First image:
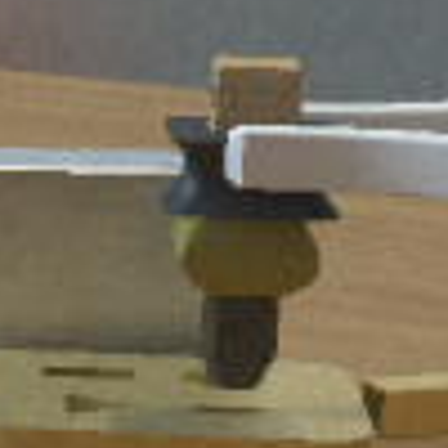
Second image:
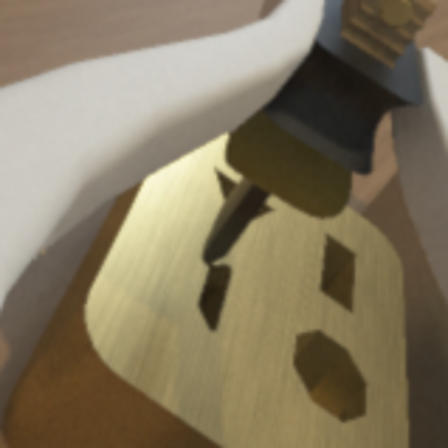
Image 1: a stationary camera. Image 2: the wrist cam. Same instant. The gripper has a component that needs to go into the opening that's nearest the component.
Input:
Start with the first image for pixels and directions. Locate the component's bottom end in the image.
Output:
[236, 388]
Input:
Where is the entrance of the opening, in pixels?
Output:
[232, 410]
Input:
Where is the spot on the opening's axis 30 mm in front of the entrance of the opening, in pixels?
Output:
[243, 241]
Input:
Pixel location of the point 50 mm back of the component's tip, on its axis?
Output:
[255, 101]
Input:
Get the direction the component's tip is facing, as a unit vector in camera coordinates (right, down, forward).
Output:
[-0.03, 0.94, 0.33]
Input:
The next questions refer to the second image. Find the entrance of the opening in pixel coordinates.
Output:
[214, 291]
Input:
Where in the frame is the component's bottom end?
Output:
[207, 250]
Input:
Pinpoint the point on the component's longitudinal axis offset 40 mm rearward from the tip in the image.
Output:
[347, 56]
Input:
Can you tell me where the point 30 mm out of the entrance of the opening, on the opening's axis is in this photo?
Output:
[325, 156]
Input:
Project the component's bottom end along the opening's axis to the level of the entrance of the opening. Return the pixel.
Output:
[188, 273]
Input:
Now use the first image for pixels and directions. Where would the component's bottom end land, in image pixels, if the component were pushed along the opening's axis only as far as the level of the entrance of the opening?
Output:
[234, 418]
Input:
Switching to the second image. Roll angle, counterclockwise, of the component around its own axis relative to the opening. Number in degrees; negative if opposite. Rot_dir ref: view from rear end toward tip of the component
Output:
2
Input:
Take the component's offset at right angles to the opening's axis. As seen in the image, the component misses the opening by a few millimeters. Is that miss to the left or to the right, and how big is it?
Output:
To the left, 5.1 mm
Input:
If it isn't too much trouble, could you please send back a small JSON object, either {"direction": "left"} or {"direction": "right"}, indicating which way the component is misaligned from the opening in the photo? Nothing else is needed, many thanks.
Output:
{"direction": "left"}
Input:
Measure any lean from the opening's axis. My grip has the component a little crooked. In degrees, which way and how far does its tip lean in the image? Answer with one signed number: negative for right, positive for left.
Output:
-3°
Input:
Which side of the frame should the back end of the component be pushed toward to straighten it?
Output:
Right
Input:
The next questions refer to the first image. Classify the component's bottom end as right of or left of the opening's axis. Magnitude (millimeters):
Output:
Right, 0.4 mm
